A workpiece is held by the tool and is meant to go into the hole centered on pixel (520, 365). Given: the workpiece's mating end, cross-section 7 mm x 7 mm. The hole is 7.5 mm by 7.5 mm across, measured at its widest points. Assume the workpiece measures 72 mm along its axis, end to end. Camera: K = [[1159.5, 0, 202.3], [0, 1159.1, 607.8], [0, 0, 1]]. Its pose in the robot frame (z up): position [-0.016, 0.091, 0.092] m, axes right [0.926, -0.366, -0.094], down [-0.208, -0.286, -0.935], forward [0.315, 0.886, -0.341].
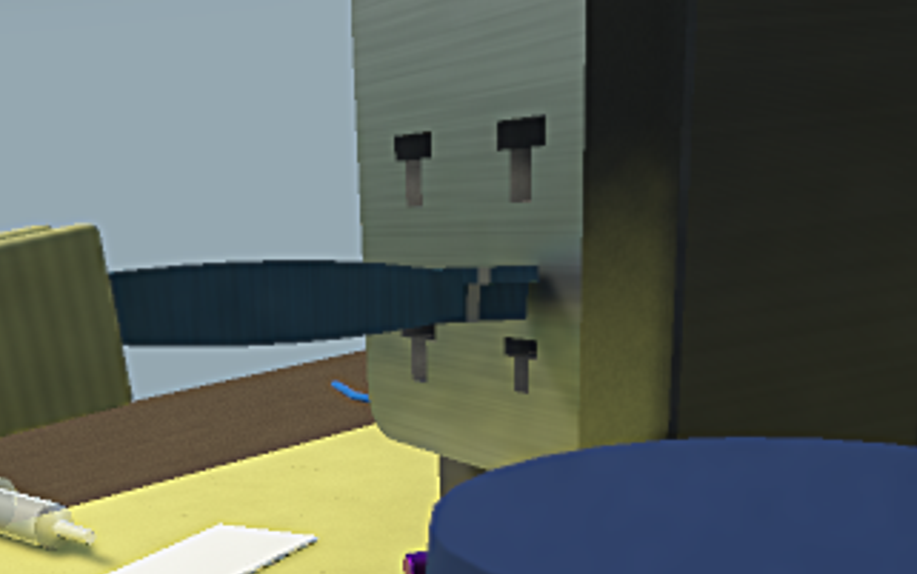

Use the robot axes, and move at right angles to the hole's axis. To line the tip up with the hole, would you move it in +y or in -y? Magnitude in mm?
+y, 2 mm

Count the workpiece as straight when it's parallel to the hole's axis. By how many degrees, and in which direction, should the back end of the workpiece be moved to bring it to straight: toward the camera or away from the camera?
4°, away from the camera

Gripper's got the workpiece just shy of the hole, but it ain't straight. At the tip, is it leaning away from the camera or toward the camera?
Away

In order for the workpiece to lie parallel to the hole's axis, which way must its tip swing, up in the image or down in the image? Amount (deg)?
Up, 5°

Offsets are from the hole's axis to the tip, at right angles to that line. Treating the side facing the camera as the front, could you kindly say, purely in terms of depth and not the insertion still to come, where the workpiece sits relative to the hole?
In front of it

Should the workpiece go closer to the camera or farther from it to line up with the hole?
Farther

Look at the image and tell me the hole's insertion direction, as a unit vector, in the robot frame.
[1.00, 0.00, 0.00]

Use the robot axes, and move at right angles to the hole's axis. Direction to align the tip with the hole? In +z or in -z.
-z

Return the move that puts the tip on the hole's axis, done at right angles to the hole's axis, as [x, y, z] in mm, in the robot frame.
[0.0, 1.8, -10.2]
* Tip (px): x=521, y=292
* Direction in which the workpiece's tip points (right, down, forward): [0.91, -0.14, 0.39]
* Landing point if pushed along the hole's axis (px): x=528, y=291
